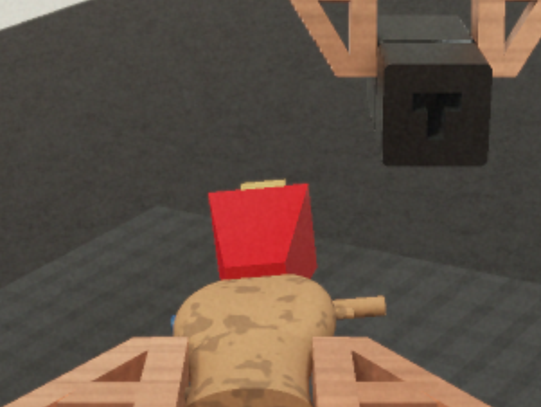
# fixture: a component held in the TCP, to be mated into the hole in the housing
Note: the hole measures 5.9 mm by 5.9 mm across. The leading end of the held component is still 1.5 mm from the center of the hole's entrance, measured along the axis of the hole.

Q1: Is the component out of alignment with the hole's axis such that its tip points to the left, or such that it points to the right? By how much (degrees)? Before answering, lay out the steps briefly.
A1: Tip at [265, 201]
30 mm back along its center line: [255, 312]
If it were straight, that would be at [263, 313]
The difference has a component of 7.5 px to the left
At about 10.19 px/mm, that's 7.5 / 10.19 = 0.7 mm
Its tail end leans asin(0.7 / 30) = 1° that way, so its tip points to the right
Final answer: 1 deg right
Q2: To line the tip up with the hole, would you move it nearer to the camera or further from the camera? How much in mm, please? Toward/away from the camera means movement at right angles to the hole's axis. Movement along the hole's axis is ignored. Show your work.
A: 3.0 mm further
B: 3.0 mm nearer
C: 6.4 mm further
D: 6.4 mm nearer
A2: Tip at [265, 201], hole at [436, 116]
Gap along the axis ≈ 1.5 mm
Pushed straight in, it lands at [265, 196]
Its miss has a component of 50.3 px further from the camera
Scale that way ≈ 7.83 px/mm
Offset = 50.3 / 7.83 = 6.4 mm
Final answer: D
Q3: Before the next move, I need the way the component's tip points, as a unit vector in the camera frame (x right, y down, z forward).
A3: [0.04, -0.31, 0.95]
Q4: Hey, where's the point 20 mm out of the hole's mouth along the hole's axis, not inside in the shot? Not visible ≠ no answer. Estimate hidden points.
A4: [460, 173]
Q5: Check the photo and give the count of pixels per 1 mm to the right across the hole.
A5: 8.5
